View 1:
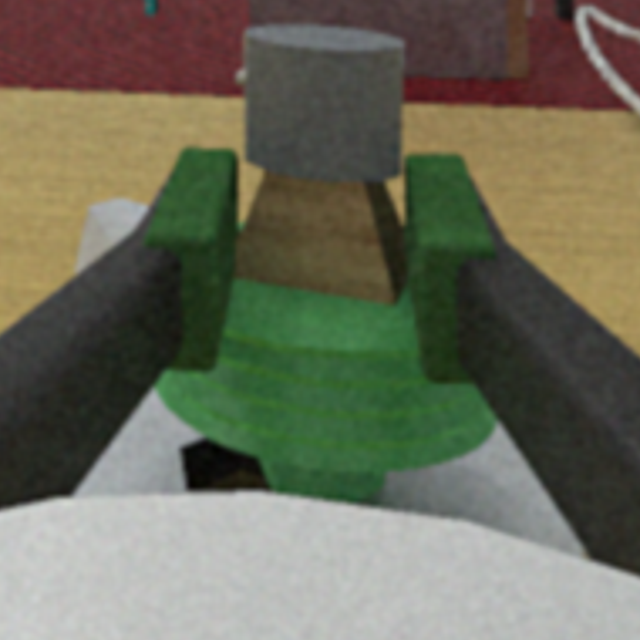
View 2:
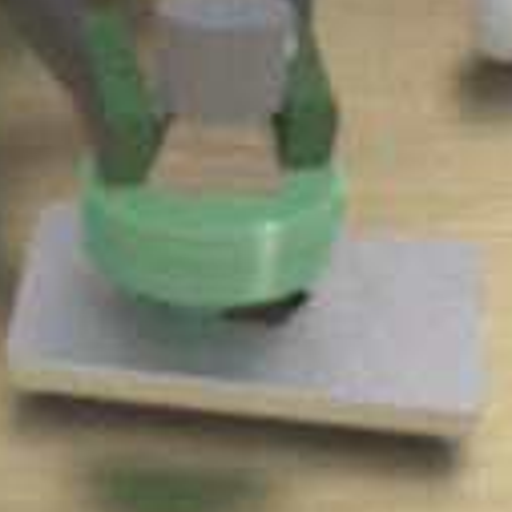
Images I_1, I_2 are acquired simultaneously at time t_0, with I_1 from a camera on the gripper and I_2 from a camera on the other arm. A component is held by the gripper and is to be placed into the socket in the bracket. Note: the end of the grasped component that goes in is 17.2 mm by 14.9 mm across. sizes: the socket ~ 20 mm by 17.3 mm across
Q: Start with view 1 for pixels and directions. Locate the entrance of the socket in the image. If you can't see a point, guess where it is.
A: [251, 464]

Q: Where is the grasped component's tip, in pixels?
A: [320, 474]

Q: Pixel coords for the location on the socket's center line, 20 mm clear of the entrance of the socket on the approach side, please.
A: [249, 312]

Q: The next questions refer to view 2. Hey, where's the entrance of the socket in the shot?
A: [254, 290]

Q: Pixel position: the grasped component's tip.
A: [203, 287]

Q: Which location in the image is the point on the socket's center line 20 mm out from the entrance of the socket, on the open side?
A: [266, 203]

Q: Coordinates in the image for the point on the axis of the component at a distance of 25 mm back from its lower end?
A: [211, 175]

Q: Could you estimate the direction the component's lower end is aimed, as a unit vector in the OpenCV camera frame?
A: [0.02, 0.68, 0.73]

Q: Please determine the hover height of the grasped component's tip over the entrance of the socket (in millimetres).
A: 0.3

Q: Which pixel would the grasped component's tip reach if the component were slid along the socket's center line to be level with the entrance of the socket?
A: [202, 288]

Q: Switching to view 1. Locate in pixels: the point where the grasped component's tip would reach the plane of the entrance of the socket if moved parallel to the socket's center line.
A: [320, 477]

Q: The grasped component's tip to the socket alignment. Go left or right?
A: Left

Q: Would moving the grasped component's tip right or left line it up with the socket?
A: Left

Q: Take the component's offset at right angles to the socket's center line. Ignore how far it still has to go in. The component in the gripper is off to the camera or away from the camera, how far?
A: To the camera, 2.4 mm.

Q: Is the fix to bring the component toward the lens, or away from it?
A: Away from the lens, 2.4 mm.

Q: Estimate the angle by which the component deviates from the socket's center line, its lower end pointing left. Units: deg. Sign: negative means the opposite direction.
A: 1

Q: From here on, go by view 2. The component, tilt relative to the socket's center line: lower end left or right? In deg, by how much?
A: 1 degree right
